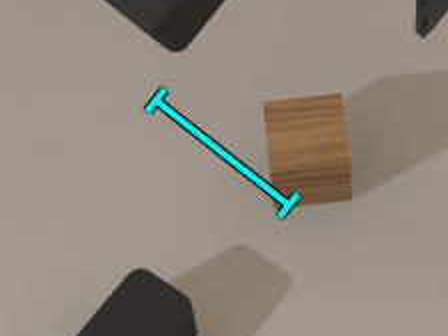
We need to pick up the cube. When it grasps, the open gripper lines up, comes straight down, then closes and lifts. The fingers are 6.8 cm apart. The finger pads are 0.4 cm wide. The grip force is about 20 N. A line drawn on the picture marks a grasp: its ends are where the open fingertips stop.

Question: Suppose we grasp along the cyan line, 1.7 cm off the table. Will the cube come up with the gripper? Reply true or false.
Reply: false
